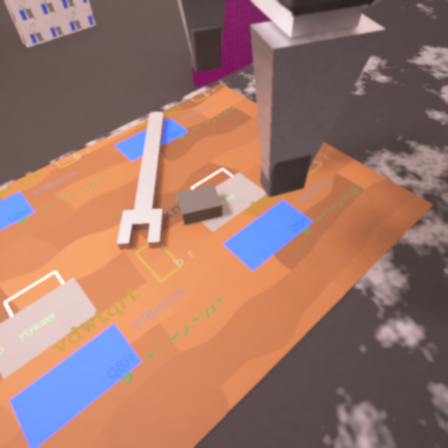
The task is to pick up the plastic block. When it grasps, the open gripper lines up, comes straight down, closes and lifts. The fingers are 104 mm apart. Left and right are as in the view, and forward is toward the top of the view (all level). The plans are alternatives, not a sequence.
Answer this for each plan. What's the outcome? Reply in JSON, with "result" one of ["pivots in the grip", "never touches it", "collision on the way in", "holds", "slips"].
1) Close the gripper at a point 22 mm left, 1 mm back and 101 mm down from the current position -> {"result": "holds"}
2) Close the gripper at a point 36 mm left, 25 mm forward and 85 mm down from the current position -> {"result": "never touches it"}
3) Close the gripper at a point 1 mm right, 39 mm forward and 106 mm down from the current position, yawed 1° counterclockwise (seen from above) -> {"result": "never touches it"}
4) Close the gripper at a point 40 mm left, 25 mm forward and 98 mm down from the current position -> {"result": "holds"}
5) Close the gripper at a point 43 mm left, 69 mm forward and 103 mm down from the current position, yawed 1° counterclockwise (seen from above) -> {"result": "collision on the way in"}
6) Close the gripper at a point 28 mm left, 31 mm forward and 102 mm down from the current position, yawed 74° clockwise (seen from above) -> {"result": "collision on the way in"}
